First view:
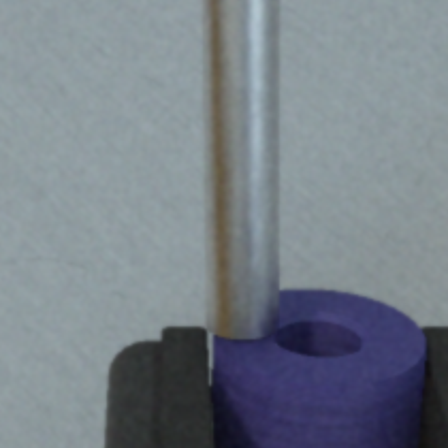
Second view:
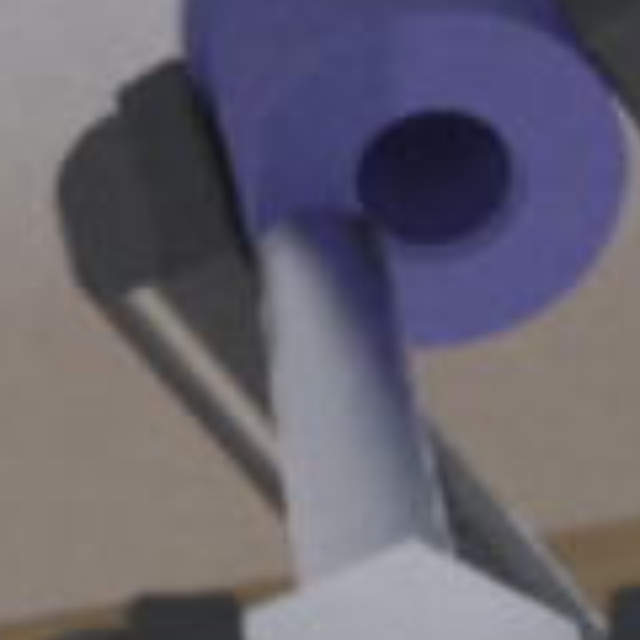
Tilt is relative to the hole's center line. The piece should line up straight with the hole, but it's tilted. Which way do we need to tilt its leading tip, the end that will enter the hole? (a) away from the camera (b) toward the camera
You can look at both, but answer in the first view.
a
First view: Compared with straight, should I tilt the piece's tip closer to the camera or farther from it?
Farther from the camera.
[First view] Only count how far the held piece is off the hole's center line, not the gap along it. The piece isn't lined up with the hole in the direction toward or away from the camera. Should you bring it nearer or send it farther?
Farther
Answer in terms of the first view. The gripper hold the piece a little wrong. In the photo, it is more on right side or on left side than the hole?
Left side
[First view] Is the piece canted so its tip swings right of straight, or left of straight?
Right
